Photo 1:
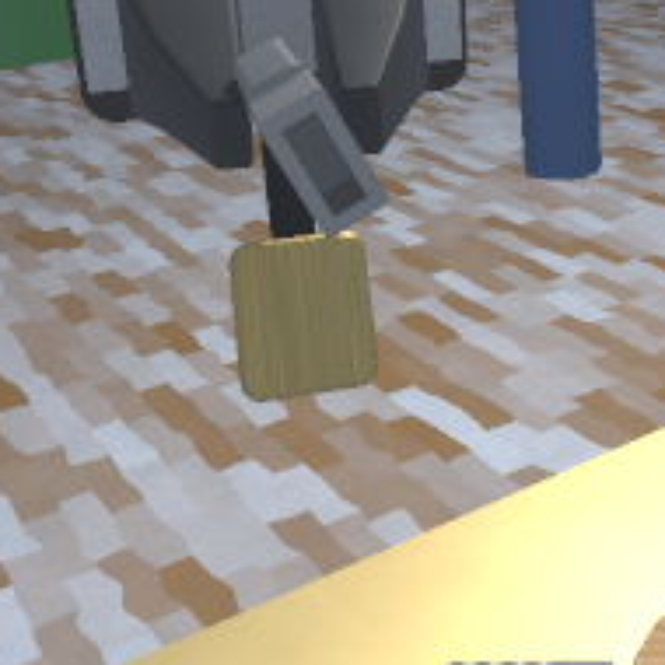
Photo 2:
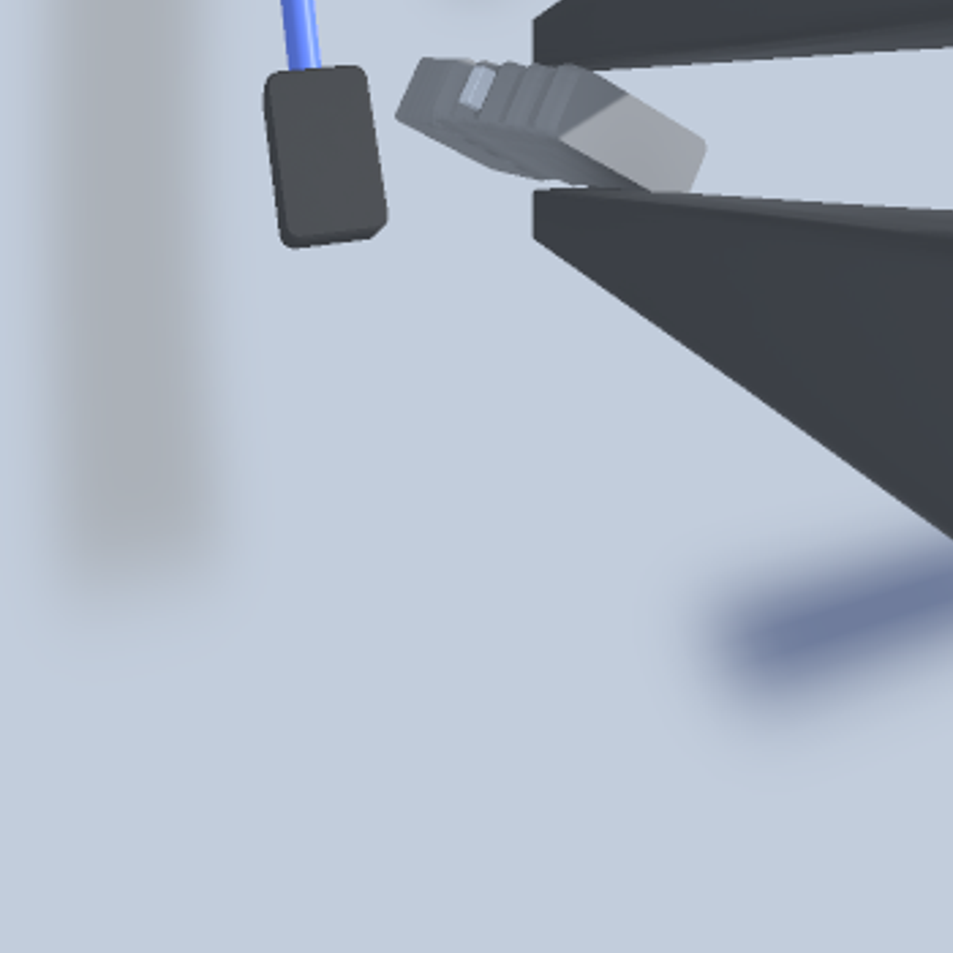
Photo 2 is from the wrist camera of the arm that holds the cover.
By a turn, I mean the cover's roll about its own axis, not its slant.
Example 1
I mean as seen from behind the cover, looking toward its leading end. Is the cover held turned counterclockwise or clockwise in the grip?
Clockwise
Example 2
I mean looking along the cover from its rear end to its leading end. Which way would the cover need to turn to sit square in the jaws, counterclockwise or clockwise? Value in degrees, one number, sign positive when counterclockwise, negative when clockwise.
24.7
